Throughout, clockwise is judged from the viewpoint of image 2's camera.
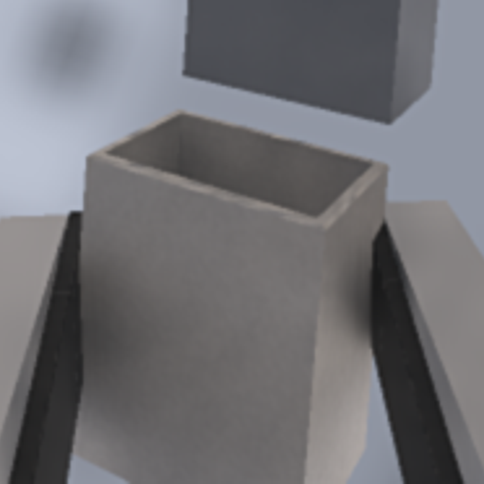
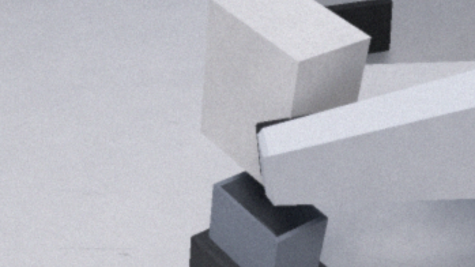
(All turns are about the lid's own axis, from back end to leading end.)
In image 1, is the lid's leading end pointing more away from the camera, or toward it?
Toward
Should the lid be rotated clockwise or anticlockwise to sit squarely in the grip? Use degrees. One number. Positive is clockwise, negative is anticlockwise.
29
